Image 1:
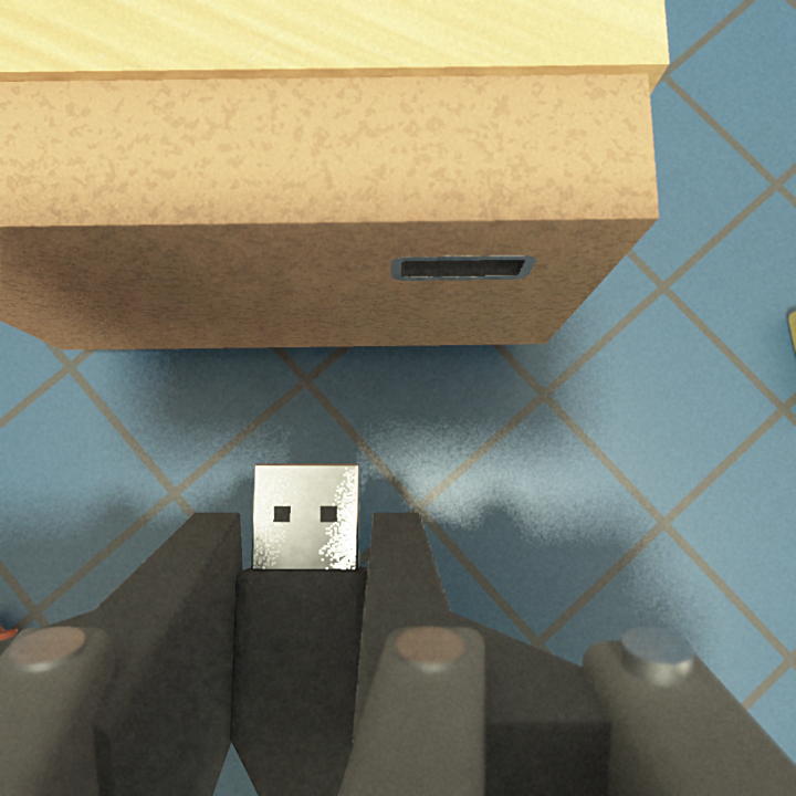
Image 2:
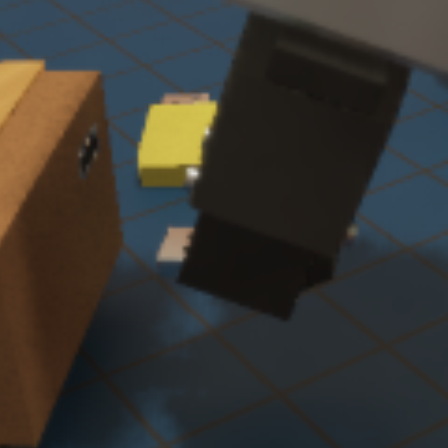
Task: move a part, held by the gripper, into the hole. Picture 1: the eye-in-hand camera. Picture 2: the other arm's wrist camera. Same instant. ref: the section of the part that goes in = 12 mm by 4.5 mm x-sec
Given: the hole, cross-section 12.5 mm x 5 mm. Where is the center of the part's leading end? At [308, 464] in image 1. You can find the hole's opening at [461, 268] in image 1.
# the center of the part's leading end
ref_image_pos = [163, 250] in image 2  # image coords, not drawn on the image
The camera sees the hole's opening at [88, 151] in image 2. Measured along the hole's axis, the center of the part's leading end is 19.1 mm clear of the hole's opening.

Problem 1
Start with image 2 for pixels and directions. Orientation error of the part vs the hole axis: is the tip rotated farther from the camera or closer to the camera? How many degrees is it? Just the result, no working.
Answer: farther, 1 degree

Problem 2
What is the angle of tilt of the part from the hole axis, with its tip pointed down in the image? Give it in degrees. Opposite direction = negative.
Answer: 0

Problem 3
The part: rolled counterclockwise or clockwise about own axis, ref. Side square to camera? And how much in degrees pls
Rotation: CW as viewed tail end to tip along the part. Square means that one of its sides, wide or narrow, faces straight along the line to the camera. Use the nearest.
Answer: Can't tell exactly from this view: probably between 24 degrees counterclockwise and 54 degrees counterclockwise. I'd look again from closer, or from another side.

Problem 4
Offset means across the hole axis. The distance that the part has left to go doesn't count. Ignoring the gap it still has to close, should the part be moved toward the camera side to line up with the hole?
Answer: No

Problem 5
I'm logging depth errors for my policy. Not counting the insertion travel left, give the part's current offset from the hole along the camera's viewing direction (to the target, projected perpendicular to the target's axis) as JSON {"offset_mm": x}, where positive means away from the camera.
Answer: {"offset_mm": -7.8}

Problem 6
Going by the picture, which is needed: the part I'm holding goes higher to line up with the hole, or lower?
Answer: higher

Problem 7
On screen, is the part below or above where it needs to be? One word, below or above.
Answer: below
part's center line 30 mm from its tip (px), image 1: [303, 735]
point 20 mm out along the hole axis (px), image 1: [467, 463]
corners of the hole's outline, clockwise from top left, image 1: [401, 260], [526, 259], [517, 275], [401, 277]
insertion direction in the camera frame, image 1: [-0.01, -0.99, 0.16]
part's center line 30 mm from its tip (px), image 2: [308, 256]
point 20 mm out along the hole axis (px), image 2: [179, 153]
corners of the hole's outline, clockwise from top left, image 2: [94, 128], [97, 147], [82, 175], [79, 155]
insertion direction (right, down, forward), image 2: [-0.99, -0.02, 0.16]
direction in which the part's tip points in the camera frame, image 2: [-0.99, -0.03, 0.17]
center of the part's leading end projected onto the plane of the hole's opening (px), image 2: [75, 247]
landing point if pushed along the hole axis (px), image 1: [310, 308]
